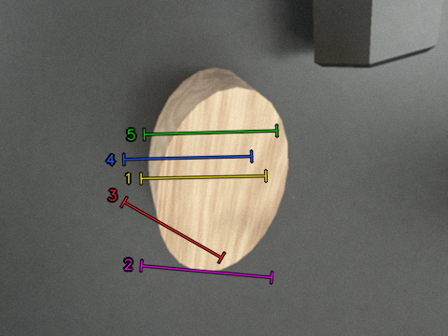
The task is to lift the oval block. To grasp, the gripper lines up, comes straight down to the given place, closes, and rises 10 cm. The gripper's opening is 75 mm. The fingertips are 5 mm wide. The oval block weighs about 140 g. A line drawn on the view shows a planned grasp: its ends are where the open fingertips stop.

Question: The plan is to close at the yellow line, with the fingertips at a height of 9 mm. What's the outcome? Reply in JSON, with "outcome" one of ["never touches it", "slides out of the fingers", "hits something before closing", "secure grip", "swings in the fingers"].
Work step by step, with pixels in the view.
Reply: Open fingertips: [141, 178] and [265, 175]
Way in: clear.
The fingers overlap it by 35 mm from their tips.
Width at the pads: 65 mm
Once gripped, the pads press on it head-on.
Weight: about 140 g
Center of mass: [210, 174], 8 mm horizontally from the middle of where it's gripped
The pads can hold that.
Answer: {"outcome": "secure grip"}
